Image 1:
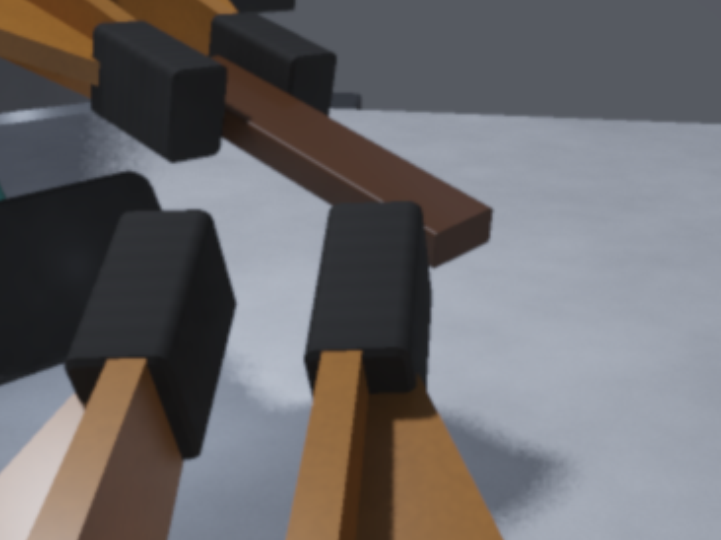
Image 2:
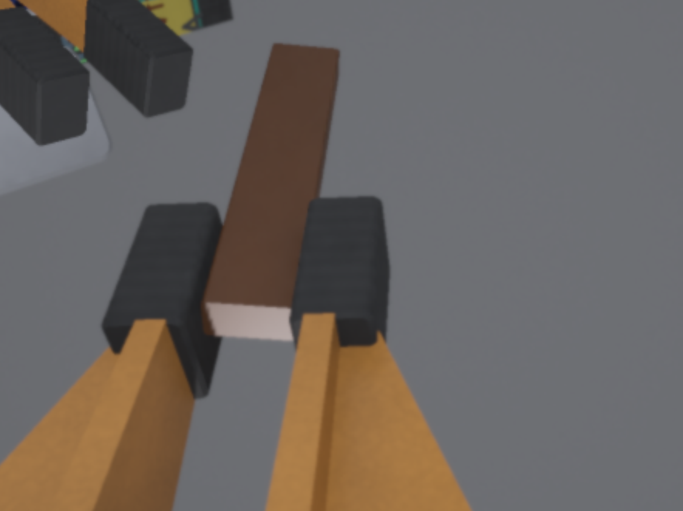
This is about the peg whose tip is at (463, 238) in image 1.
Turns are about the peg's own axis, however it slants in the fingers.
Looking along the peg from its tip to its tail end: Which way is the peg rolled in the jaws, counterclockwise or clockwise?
counterclockwise
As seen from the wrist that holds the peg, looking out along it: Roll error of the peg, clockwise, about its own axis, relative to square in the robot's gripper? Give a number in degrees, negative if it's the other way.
8.6
